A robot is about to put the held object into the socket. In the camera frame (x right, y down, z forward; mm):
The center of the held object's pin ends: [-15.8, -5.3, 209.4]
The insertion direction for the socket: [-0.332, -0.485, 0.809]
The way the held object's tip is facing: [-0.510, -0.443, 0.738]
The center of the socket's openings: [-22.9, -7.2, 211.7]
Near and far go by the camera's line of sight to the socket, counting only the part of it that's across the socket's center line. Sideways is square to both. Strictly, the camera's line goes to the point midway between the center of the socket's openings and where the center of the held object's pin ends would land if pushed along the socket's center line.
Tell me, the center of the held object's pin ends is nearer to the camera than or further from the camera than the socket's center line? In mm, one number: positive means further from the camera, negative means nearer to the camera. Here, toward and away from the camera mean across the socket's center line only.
+2.6

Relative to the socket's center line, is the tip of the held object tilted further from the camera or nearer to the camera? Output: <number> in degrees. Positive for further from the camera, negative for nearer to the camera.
-4

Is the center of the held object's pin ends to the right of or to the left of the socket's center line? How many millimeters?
right, 5.0 mm

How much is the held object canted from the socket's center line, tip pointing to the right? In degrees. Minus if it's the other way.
-10
